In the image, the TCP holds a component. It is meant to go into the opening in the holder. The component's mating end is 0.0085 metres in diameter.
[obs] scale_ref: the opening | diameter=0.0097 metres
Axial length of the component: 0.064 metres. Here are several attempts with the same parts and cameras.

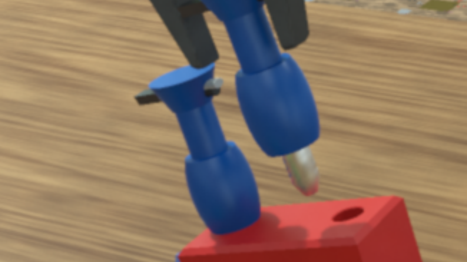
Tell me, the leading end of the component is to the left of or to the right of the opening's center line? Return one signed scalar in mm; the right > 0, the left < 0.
-8.2

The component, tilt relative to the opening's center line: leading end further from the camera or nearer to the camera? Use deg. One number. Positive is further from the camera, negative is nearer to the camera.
0

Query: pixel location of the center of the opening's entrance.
[348, 214]

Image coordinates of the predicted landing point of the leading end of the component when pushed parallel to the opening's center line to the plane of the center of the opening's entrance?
[321, 224]

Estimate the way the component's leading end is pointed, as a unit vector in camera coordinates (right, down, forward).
[0.33, 0.85, 0.41]

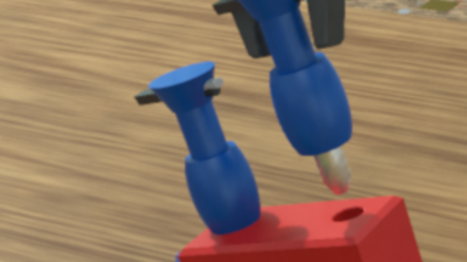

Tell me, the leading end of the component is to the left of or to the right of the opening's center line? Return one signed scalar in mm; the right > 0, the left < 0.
0.3

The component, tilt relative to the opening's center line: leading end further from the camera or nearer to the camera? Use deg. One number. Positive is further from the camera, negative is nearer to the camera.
2

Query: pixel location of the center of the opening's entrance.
[348, 214]

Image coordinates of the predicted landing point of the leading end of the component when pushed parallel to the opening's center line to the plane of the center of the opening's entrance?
[349, 215]

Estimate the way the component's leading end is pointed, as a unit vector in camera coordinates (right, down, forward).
[0.31, 0.85, 0.44]

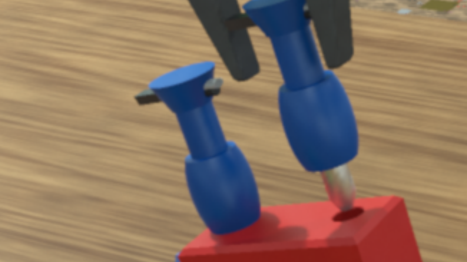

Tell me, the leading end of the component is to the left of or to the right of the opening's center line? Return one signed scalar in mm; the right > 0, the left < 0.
0.2

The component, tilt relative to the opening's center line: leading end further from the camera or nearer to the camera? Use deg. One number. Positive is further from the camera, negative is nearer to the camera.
0

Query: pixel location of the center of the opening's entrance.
[348, 214]

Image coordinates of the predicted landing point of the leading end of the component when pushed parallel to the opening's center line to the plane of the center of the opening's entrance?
[348, 213]

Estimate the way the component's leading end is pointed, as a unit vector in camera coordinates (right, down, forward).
[0.29, 0.86, 0.42]

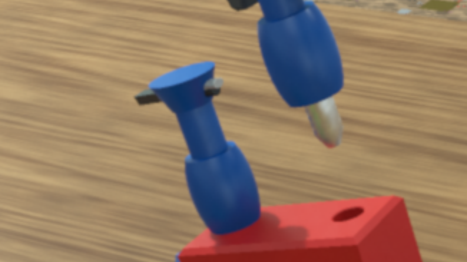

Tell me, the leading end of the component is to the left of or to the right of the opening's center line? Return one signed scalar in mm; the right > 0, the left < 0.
2.3

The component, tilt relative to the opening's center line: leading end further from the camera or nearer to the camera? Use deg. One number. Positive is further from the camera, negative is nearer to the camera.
1

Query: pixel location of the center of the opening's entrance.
[348, 214]

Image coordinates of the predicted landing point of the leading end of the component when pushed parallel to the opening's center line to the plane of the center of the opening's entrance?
[357, 216]

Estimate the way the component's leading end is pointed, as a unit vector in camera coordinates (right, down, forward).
[0.33, 0.85, 0.42]

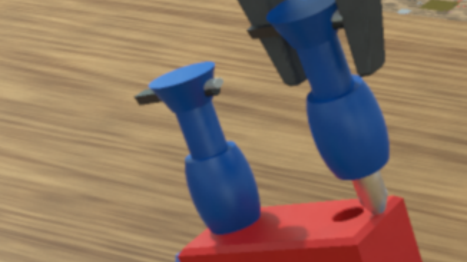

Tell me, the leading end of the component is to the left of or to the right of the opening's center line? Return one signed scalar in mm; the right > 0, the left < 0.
8.7

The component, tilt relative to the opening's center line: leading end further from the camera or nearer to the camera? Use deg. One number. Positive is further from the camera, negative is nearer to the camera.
7

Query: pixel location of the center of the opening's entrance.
[348, 214]

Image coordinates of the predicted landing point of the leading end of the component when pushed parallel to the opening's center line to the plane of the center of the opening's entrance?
[379, 212]

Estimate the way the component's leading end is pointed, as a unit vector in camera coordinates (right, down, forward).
[0.31, 0.80, 0.52]
